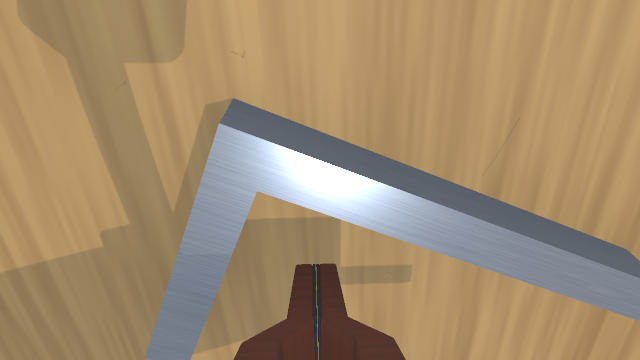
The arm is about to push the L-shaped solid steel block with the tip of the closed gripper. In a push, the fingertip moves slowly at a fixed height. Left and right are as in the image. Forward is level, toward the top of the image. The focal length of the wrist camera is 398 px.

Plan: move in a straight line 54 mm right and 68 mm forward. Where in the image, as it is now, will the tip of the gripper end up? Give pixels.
(519, 90)

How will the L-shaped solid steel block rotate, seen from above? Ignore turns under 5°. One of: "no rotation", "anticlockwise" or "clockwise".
no rotation
